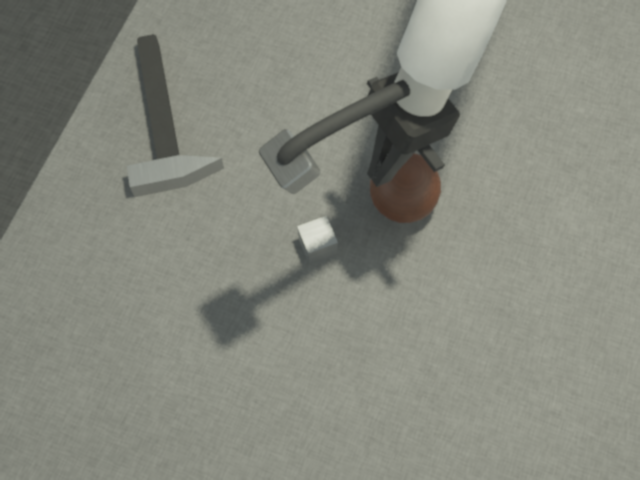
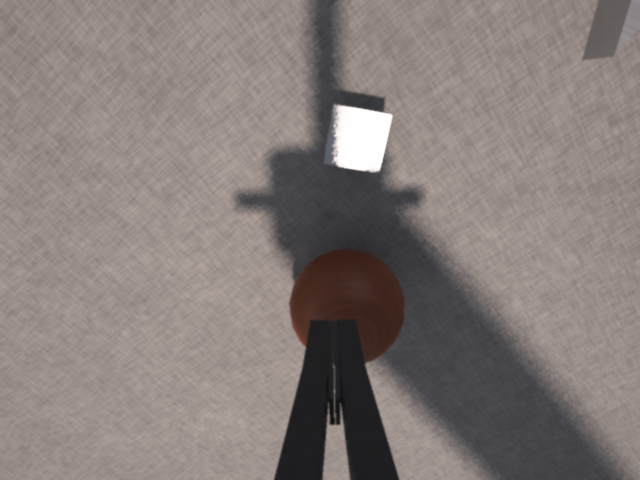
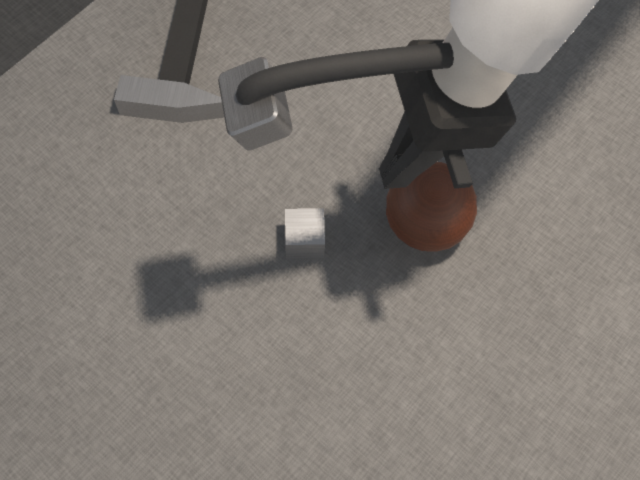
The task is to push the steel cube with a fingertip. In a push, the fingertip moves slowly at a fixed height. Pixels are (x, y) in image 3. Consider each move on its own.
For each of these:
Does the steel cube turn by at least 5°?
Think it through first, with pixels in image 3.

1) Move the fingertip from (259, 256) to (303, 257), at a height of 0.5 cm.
Center of mass: (304, 234)
Looking along the push, its line passes 1.6 cm right of the center of mass.
Pushing on the right turns it counterclockwise.
Answer: Yes

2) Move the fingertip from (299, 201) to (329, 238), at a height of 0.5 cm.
Center of mass: (304, 234)
Looking along the push, its line passes 1.7 cm left of the center of mass.
Pushing on the left turns it clockwise.
Answer: Yes
